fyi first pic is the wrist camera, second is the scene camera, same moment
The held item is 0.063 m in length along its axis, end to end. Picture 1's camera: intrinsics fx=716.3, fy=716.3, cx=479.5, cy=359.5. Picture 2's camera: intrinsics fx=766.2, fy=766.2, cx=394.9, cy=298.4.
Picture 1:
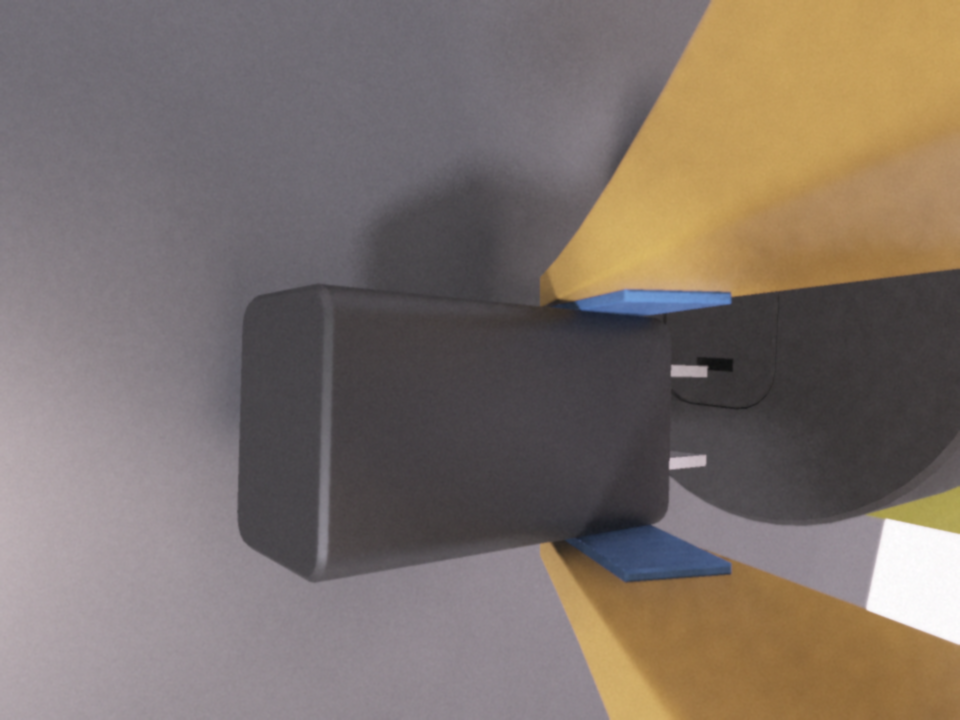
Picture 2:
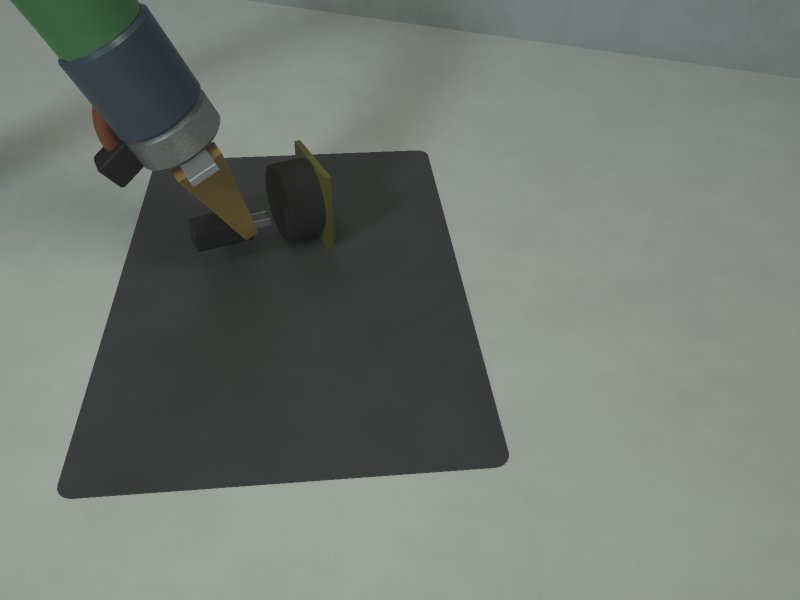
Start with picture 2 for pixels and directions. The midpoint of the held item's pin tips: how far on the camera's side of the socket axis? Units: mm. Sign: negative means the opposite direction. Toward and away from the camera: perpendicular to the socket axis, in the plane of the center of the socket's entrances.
14

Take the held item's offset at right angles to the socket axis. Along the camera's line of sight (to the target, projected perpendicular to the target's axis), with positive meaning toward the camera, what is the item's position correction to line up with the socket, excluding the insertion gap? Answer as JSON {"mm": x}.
{"mm": -14}

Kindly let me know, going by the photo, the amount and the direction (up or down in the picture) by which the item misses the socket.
Down, 3 mm

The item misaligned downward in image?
Yes

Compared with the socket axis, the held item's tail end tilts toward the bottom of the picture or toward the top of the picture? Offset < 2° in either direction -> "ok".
ok

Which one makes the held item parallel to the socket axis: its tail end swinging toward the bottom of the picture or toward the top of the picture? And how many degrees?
down, 1°

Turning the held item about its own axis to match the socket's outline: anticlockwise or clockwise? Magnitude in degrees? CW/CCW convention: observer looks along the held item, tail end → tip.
clockwise, 3°

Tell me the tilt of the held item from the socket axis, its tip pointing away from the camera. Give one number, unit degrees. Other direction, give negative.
-1

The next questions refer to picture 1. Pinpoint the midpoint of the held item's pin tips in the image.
(689, 414)

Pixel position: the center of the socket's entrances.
(716, 325)

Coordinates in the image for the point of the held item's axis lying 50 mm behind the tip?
(397, 423)

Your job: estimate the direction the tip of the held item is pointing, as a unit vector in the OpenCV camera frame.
[0.79, 0.03, 0.61]

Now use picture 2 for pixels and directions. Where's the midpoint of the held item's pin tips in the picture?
(268, 218)

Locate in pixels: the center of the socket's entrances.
(279, 211)

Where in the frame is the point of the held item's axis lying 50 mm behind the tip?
(209, 231)

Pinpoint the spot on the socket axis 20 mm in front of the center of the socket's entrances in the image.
(257, 217)

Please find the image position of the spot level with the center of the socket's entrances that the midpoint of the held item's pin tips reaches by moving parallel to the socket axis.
(284, 214)

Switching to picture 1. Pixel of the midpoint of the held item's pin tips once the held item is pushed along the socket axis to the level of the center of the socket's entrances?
(742, 410)

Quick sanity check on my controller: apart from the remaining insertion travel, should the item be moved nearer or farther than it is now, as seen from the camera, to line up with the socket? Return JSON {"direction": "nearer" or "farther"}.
{"direction": "farther"}

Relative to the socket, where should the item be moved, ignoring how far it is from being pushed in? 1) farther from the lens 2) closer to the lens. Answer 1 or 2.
1
